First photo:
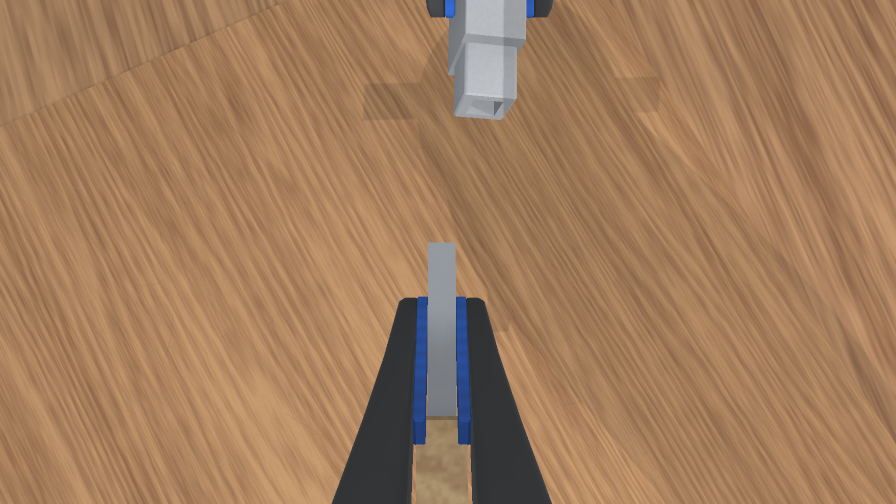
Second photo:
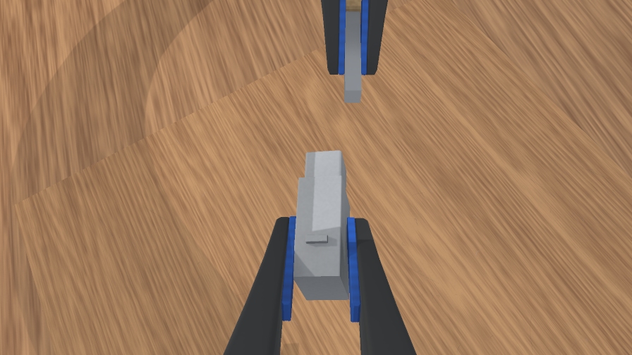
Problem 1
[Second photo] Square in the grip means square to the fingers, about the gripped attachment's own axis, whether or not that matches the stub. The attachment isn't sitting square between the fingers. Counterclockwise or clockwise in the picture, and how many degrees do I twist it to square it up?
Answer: Clockwise, 10°
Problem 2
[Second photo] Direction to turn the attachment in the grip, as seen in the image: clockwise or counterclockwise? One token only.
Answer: clockwise
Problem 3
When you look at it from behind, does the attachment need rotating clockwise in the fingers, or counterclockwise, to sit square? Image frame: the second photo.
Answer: clockwise
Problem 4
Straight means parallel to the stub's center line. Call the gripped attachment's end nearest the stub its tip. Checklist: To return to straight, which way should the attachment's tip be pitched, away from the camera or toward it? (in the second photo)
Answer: The tip should be pitched 5° toward the camera.
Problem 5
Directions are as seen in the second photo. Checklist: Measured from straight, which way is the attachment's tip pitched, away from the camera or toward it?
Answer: The tip is pitched 5° away from the camera.
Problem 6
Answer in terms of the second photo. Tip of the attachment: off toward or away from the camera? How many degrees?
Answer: Away, 5°
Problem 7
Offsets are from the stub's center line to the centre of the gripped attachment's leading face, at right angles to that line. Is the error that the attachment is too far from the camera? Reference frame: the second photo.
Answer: No
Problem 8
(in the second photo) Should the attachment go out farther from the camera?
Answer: Yes
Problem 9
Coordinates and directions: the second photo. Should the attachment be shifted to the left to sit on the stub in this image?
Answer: No
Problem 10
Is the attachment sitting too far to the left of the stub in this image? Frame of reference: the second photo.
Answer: Yes
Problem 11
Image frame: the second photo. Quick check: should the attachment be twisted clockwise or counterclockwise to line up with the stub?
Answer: clockwise
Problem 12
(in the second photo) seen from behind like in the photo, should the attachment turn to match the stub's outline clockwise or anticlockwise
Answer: clockwise
